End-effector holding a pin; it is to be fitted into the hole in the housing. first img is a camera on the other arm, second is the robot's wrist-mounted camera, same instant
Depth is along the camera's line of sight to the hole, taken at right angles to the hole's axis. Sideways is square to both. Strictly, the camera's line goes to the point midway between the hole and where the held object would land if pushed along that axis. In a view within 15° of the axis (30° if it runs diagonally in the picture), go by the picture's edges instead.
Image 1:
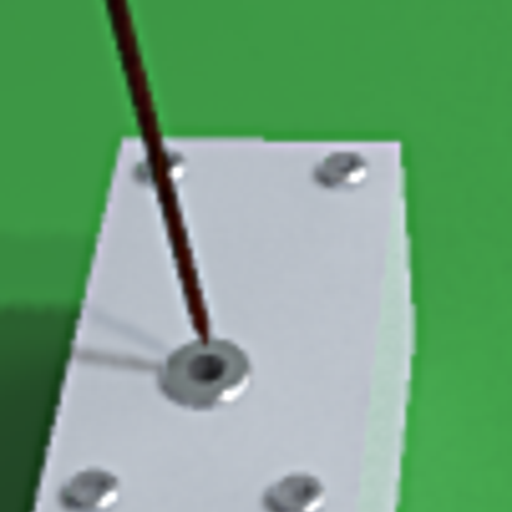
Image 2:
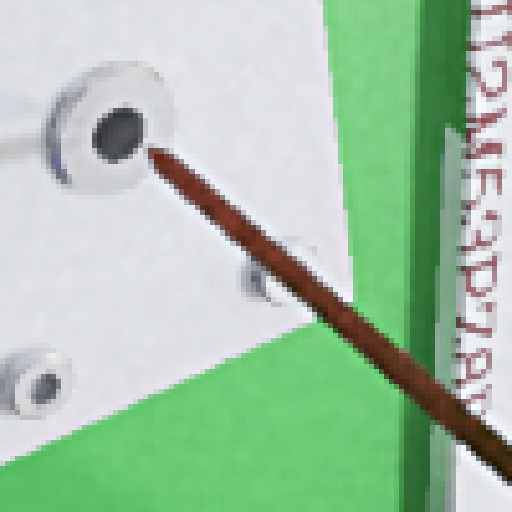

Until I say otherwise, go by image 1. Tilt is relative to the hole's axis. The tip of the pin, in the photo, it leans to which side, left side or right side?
right
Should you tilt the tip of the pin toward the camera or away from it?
away
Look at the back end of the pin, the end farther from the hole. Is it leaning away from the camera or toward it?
Away
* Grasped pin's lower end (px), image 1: x=206, y=346
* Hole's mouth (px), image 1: x=206, y=368
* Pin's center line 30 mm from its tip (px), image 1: x=136, y=79
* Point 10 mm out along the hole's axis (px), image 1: x=191, y=293
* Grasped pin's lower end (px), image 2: x=146, y=147
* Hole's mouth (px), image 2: x=119, y=134
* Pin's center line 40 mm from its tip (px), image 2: x=475, y=435
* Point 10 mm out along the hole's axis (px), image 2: x=199, y=200
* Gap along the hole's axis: 2.8 mm
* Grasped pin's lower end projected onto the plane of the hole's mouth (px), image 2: x=124, y=129
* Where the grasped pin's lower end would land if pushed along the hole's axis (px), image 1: x=210, y=366
